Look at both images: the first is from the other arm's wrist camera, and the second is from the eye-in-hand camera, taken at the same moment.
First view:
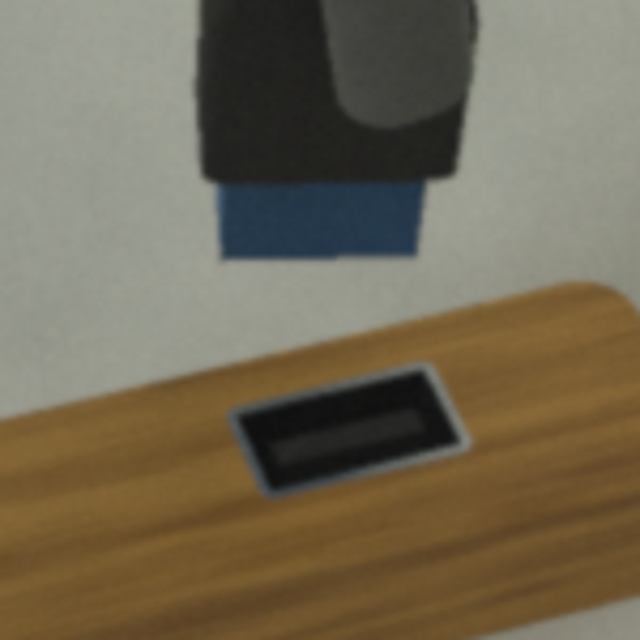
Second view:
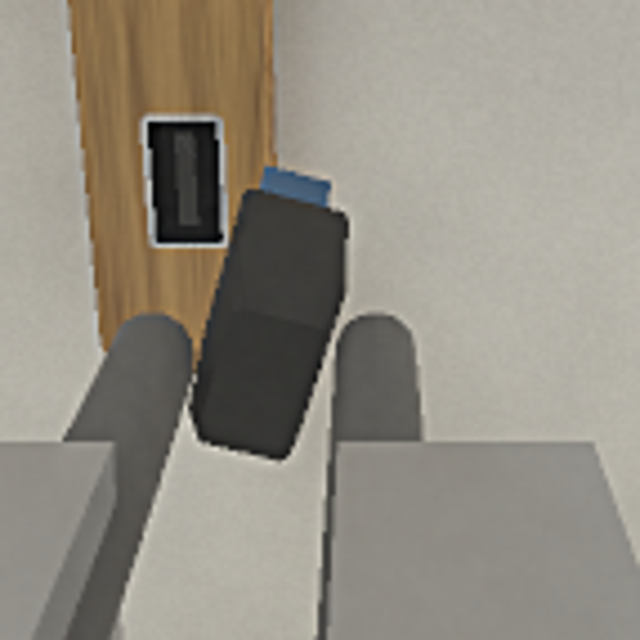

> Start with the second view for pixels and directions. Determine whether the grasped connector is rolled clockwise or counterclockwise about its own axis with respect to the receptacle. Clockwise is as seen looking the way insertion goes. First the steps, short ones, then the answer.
Across its tip, its midline runs from [248, 222] to [312, 239]
Matched to the receptacle, that would run from [247, 231] to [313, 231]
So it's rolled about 16° clockwise
Final answer: clockwise

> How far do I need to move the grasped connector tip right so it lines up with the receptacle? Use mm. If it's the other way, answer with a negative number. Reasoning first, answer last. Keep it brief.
Tip at [280, 231], receptacle at [185, 183]
Gap along the axis ≈ 10.5 mm
Pushed straight in, it lands at [285, 189]
Its miss has a component of 99.3 px right
Scale that way ≈ 8.59 px/mm
Offset = 99.3 / 8.59 = 11.6 mm
Final answer: -11.6

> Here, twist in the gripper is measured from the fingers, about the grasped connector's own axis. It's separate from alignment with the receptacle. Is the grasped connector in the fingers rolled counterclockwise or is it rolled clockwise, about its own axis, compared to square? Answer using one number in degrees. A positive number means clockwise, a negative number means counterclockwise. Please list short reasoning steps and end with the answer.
Across its tip, its midline runs from [248, 222] to [312, 239]
Square in the fingers, that would run from [247, 231] to [313, 231]
So it's rolled about 16° clockwise
Final answer: 16
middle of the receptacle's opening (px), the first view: [348, 429]
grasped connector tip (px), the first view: [314, 226]
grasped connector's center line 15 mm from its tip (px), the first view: [329, 82]
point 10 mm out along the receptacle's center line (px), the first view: [359, 342]
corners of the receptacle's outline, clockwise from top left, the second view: [146, 121], [217, 121], [223, 242], [155, 242]
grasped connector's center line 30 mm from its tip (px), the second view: [261, 384]
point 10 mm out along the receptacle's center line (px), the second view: [175, 222]
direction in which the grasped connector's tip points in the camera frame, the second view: [-0.01, -0.44, 0.90]
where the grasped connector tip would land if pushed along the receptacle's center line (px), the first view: [305, 319]

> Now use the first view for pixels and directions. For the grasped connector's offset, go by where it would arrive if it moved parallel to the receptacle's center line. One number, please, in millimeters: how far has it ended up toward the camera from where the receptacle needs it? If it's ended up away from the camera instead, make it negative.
-10.9 mm

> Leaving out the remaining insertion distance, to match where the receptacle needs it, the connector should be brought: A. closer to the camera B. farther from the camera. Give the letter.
A
